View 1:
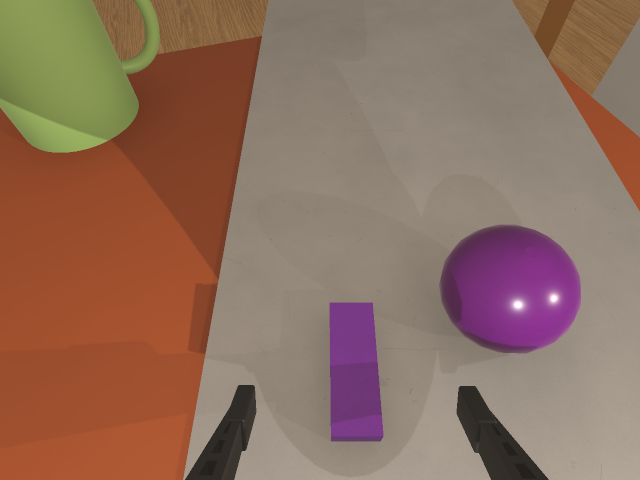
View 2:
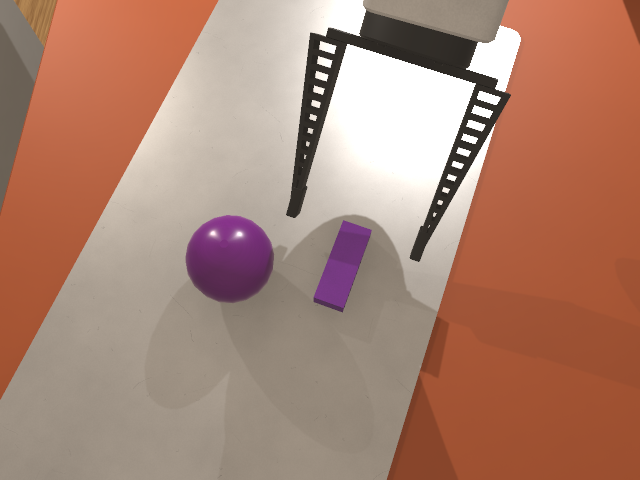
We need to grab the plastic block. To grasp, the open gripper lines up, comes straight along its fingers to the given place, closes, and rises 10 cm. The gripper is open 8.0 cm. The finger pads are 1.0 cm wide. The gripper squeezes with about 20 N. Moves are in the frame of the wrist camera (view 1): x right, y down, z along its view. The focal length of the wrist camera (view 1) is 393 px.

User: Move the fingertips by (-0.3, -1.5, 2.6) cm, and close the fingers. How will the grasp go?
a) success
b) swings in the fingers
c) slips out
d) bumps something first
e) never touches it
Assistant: a

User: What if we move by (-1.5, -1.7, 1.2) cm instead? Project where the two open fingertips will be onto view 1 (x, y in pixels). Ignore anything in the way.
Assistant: (225, 348) and (411, 349)

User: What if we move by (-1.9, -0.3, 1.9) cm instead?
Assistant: (220, 374) and (398, 375)

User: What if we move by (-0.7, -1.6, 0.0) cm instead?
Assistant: (238, 359) and (439, 359)

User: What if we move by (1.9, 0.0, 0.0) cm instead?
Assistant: (303, 398) and (505, 399)
